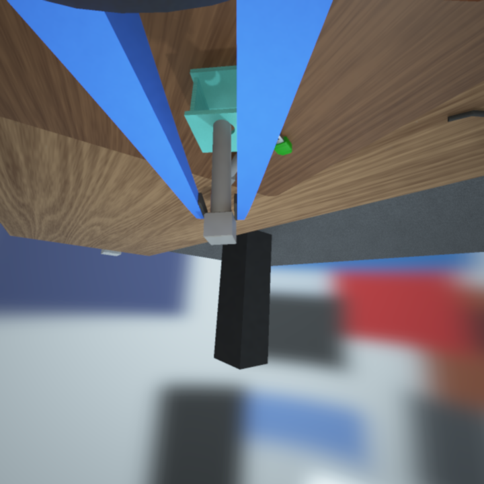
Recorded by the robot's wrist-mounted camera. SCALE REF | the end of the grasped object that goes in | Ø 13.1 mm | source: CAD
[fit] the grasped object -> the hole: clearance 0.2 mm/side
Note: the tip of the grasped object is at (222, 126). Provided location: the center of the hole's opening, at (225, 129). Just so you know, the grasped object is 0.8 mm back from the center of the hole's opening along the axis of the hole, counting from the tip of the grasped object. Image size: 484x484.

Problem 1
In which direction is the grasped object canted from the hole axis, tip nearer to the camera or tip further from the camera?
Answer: Further

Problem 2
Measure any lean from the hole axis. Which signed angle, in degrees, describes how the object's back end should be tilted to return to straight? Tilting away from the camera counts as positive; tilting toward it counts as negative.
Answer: +4.8°

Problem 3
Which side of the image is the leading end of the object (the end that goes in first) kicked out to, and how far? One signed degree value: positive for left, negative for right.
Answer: 3.6°

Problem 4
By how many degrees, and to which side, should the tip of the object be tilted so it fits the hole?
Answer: 3.6° to the right
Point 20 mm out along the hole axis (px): (223, 153)
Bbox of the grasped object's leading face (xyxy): [213, 119, 231, 133]

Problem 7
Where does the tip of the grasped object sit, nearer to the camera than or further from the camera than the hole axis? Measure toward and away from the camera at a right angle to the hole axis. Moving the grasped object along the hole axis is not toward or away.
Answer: Nearer

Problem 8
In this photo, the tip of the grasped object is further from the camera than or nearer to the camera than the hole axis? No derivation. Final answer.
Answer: Nearer
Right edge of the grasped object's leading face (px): (231, 127)
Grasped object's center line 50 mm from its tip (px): (221, 187)
